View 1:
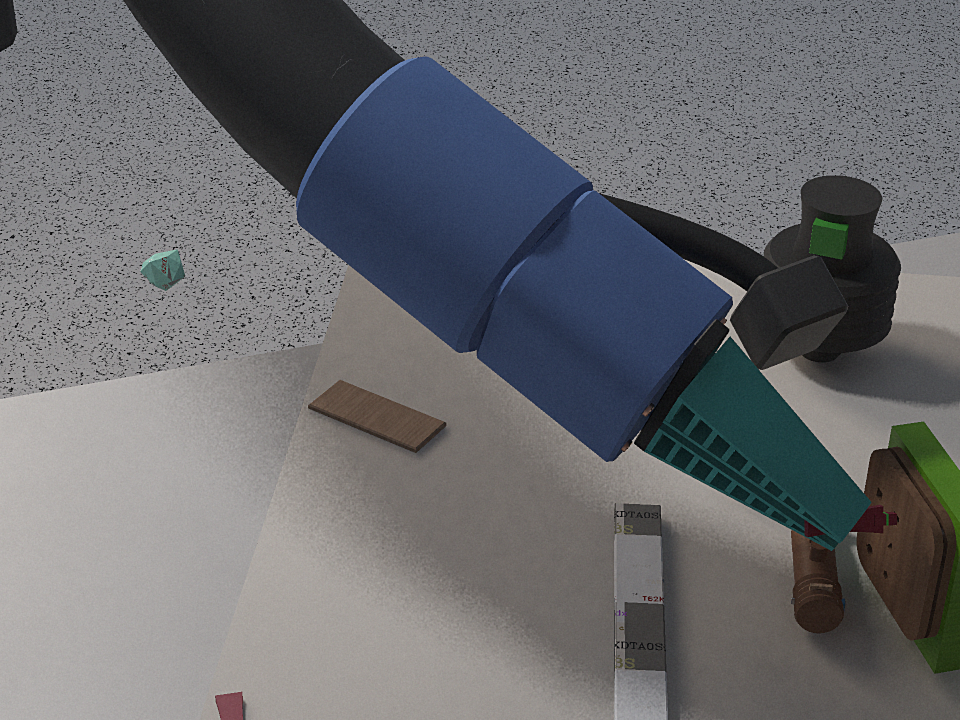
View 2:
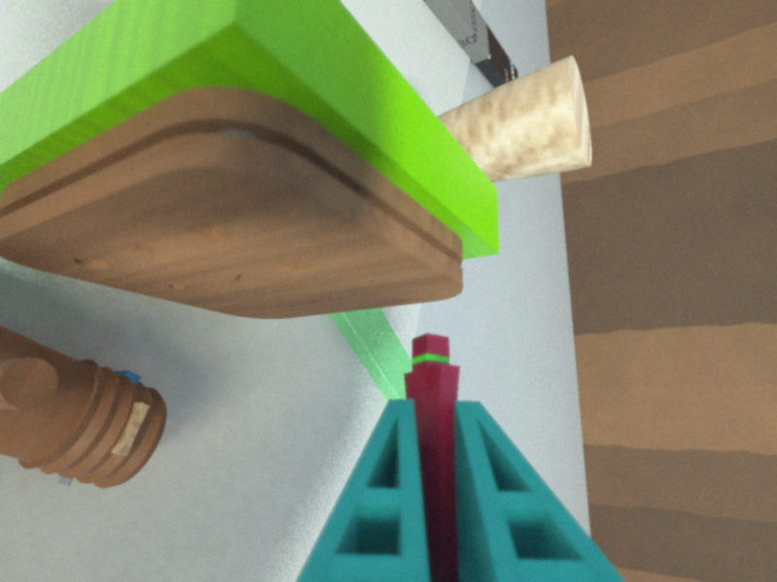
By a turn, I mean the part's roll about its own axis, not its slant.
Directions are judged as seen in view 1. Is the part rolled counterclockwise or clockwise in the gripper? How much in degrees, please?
clockwise, 29 degrees
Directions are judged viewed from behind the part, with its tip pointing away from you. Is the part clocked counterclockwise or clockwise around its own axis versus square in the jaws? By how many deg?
clockwise, 29 degrees
